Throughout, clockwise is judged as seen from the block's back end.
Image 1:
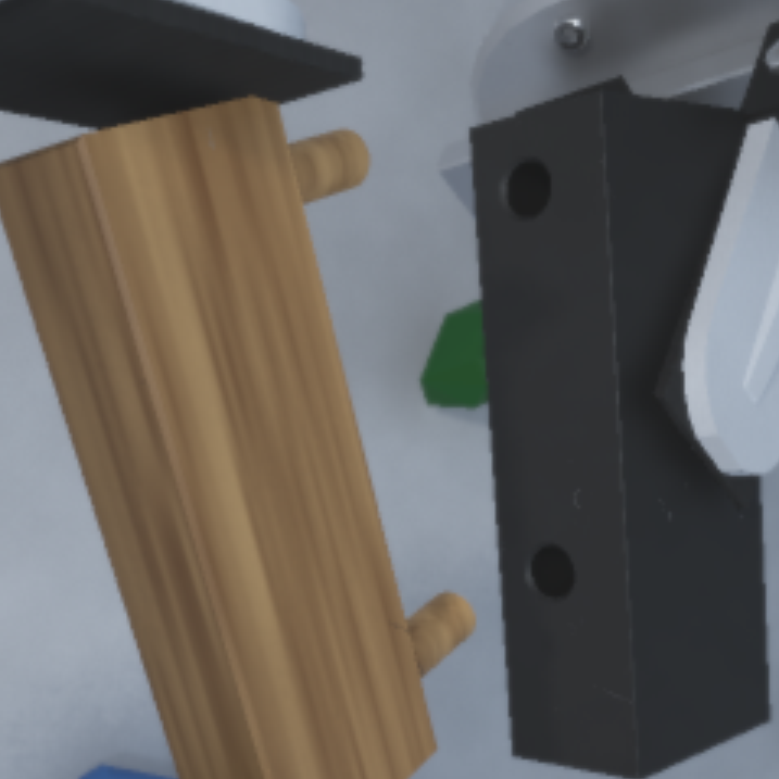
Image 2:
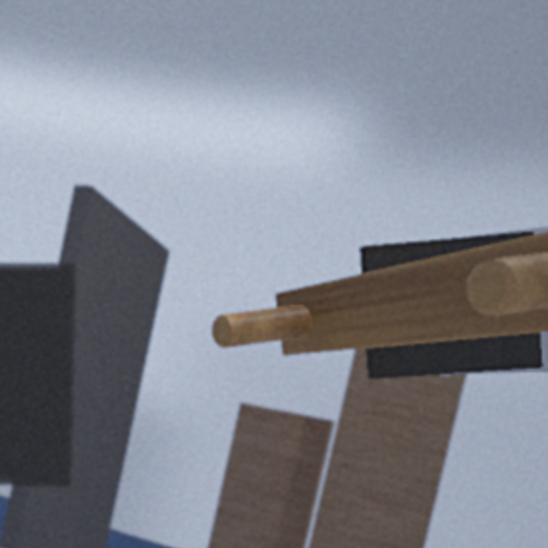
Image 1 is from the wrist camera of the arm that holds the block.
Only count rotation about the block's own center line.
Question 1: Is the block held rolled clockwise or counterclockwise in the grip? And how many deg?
Counterclockwise, 2 degrees
